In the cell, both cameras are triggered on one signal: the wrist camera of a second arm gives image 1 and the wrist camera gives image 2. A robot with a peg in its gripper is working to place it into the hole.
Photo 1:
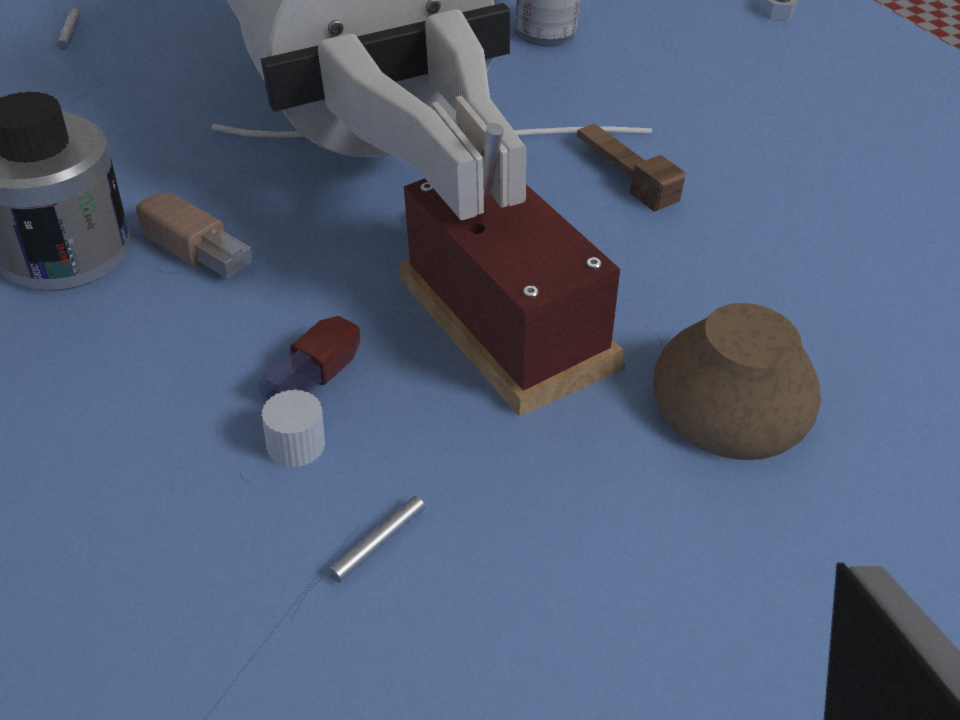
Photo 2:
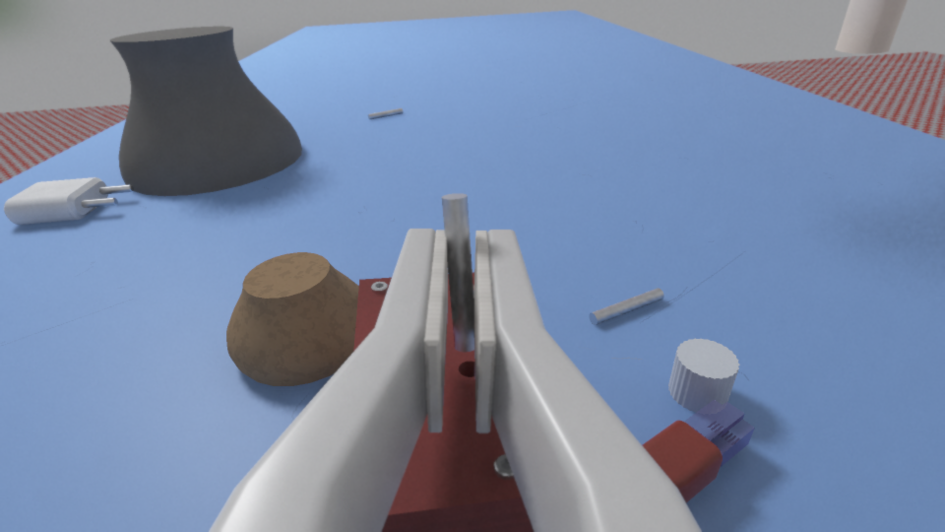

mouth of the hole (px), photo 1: (476, 228)
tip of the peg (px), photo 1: (478, 209)
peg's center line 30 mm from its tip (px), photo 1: (494, 132)
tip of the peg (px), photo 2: (465, 346)
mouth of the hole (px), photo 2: (469, 368)
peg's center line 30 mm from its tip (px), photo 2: (454, 203)
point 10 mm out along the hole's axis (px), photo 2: (470, 332)
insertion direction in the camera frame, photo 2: [-0.02, 0.85, 0.53]
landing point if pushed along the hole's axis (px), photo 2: (465, 370)
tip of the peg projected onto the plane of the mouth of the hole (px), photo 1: (479, 227)

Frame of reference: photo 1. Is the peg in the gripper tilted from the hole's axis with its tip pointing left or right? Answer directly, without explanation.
left

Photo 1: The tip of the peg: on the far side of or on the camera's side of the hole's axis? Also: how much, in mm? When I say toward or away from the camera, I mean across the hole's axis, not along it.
far side, 1 mm

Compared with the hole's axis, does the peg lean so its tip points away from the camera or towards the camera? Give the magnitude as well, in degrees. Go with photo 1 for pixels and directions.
away, 8°

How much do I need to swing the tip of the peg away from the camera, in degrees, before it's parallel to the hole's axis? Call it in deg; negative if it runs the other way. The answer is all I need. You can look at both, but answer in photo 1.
-8
